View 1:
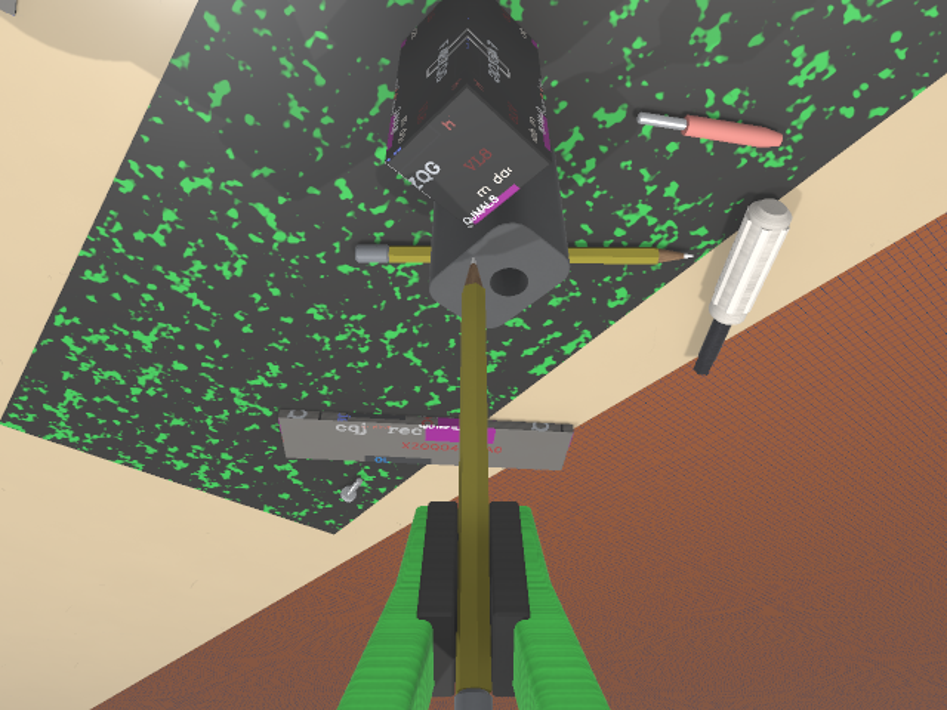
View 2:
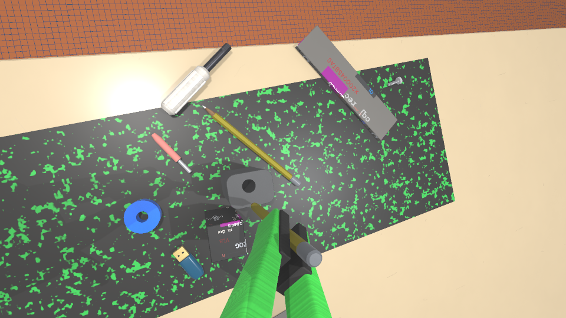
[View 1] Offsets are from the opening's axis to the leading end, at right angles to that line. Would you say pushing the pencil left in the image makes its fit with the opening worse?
Yes

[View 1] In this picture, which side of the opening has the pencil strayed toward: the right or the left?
It has strayed toward the left.

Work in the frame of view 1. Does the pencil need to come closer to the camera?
No.

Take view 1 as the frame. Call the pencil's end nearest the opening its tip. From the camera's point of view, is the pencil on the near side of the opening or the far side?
The near side.
